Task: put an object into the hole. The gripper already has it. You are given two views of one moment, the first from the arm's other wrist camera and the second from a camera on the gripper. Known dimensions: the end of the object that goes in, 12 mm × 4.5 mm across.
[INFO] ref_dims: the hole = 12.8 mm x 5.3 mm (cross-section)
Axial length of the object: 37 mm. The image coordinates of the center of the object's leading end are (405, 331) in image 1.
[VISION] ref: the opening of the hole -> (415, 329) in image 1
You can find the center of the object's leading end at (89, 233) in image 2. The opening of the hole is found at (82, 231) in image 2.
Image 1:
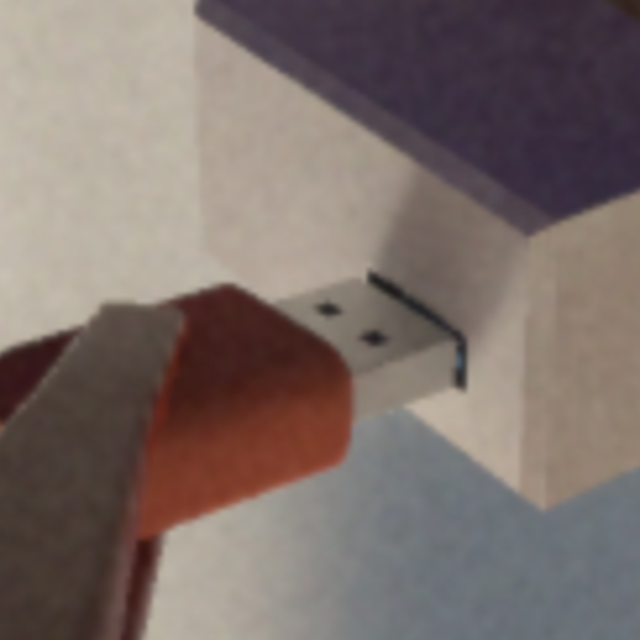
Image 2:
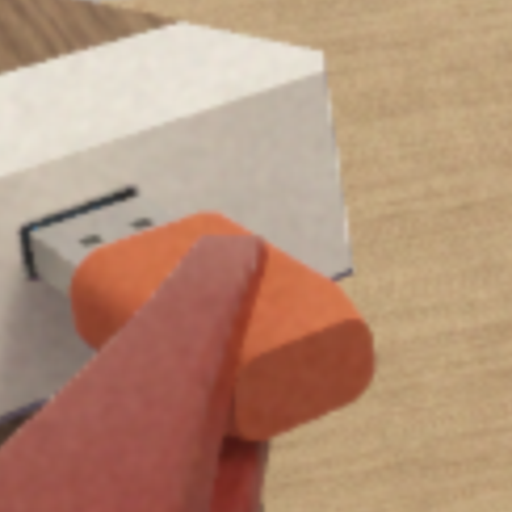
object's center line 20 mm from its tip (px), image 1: (195, 401)
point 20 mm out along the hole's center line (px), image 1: (193, 419)
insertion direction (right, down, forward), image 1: [0.74, -0.30, 0.60]
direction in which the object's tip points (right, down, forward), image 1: [0.67, -0.23, 0.70]
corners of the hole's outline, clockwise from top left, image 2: (18, 227), (135, 186), (144, 236), (28, 279)
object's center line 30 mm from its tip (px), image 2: (261, 349)
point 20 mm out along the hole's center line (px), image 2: (204, 274)
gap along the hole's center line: 0.9 mm
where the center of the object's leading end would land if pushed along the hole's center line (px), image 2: (85, 231)
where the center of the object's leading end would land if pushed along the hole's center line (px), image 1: (414, 327)
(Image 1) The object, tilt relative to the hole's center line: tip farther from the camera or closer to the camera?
farther
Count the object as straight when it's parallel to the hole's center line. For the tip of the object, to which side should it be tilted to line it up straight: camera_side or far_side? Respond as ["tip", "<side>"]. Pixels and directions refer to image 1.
["tip", "camera_side"]
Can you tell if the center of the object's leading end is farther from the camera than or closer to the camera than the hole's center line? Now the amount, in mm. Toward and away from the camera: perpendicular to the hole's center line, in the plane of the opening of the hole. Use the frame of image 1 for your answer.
farther, 0.1 mm
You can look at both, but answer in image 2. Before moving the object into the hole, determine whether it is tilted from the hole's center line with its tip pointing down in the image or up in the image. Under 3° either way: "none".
up
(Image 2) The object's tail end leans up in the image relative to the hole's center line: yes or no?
no
